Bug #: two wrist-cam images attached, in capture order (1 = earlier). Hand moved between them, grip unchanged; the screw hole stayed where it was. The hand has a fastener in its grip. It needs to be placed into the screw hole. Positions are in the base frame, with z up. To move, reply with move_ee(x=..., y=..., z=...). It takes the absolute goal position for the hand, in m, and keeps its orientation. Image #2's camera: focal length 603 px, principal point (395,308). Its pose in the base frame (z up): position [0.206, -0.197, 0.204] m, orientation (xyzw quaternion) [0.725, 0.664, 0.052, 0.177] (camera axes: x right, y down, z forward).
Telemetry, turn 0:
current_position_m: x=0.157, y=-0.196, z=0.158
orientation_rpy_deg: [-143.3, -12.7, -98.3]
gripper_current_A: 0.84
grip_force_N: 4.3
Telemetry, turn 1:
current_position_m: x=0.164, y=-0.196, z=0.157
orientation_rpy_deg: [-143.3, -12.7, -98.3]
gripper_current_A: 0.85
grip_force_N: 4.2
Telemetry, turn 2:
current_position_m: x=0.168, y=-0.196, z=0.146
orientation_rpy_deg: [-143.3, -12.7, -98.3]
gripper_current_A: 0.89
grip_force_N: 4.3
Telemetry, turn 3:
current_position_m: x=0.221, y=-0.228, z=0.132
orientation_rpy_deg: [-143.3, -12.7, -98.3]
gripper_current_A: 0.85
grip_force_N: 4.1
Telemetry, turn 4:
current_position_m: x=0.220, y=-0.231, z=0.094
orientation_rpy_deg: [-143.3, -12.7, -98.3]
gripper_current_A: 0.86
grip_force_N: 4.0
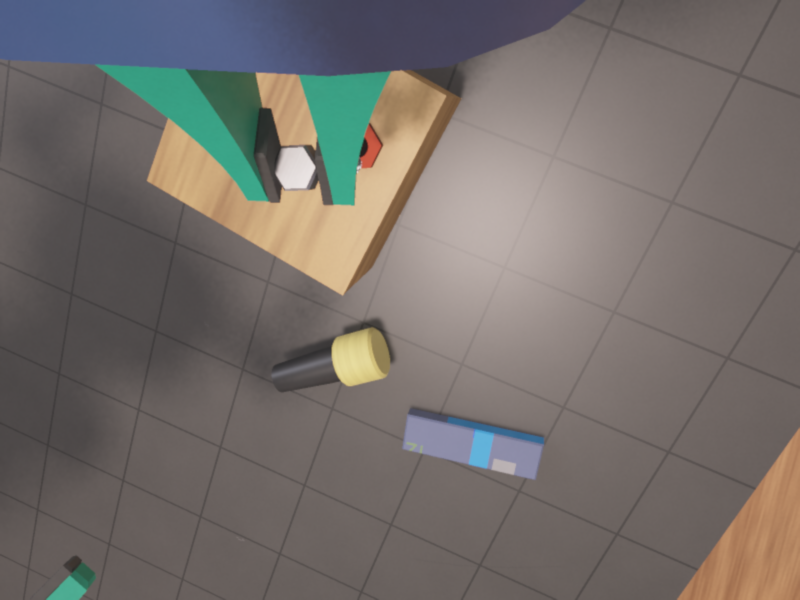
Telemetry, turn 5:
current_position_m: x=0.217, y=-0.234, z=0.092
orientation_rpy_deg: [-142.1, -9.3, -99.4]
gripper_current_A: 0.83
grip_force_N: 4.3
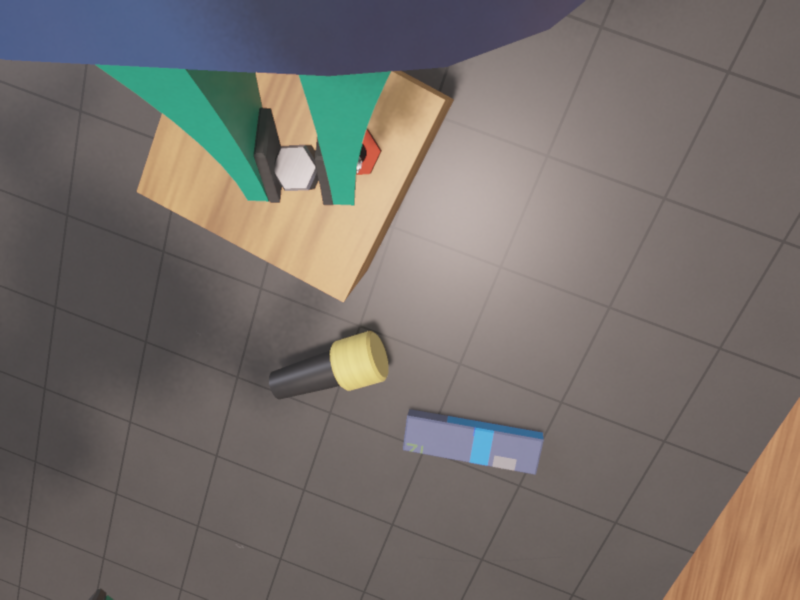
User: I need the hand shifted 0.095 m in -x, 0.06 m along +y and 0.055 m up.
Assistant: move_ee(x=0.122, y=-0.174, z=0.147)

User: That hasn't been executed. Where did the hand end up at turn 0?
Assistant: x=0.157, y=-0.196, z=0.158

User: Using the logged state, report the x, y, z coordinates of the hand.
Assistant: x=0.217, y=-0.234, z=0.092

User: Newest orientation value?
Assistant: [-142.1, -9.3, -99.4]
